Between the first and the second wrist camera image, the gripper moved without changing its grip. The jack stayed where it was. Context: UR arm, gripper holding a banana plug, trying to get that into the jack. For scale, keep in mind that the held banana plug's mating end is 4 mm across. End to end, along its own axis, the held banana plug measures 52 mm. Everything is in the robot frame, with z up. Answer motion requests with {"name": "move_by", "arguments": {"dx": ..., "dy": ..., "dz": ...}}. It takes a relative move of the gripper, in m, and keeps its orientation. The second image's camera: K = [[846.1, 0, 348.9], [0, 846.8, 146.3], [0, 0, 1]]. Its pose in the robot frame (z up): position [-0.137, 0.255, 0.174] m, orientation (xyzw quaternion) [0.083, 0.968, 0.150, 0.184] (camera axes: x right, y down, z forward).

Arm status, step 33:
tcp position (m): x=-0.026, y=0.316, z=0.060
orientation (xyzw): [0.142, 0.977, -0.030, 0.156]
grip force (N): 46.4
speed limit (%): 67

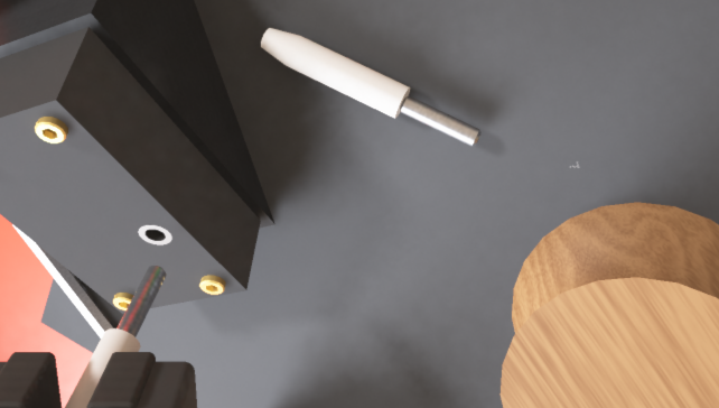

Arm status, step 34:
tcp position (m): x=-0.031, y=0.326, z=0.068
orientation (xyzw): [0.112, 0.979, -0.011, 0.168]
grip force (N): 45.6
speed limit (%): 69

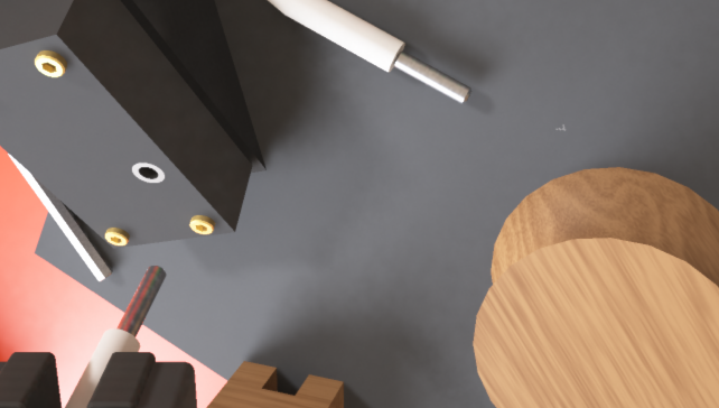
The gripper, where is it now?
x=-0.031, y=0.326, z=0.068
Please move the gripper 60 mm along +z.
{"name": "move_by", "arguments": {"dx": 0.000, "dy": 0.000, "dz": 0.060}}
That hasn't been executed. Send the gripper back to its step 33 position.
{"name": "move_by", "arguments": {"dx": 0.005, "dy": -0.010, "dz": -0.008}}
